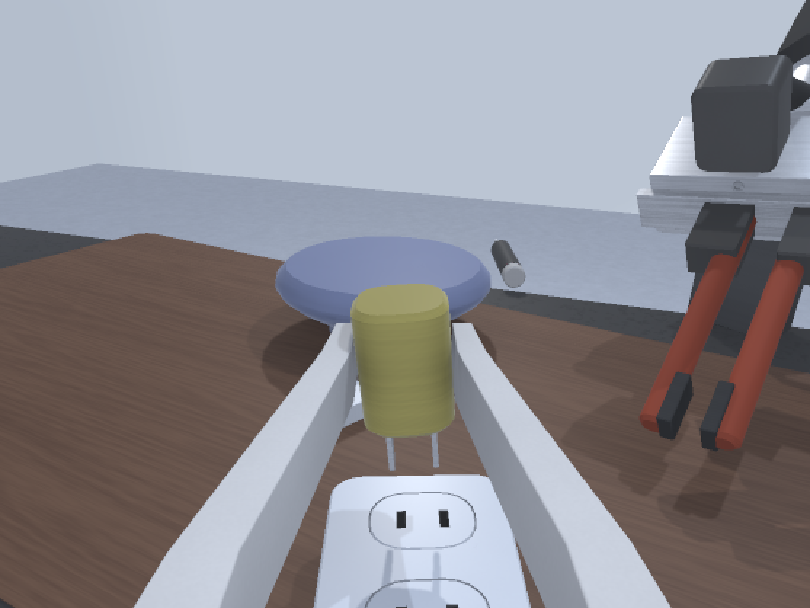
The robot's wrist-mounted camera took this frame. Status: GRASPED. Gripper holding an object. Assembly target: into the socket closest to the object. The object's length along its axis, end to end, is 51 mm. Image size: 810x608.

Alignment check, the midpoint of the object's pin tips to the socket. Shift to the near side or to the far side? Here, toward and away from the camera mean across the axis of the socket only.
near side
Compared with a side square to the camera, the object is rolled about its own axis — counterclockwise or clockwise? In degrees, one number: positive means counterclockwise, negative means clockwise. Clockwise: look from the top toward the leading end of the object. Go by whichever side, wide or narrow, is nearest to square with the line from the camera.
-2
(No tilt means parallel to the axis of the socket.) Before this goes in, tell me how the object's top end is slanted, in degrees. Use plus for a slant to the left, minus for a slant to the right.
+4°
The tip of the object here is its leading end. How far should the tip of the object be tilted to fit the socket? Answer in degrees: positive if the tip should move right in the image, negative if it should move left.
-4°
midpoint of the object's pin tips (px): (414, 463)
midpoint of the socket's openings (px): (422, 518)
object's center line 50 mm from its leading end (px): (399, 301)
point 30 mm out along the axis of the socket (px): (423, 433)
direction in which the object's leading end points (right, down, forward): [0.05, 0.90, 0.44]
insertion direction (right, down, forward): [-0.03, 0.89, 0.46]
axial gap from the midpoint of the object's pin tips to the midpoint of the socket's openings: 15.6 mm
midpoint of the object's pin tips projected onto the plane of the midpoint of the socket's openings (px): (414, 506)
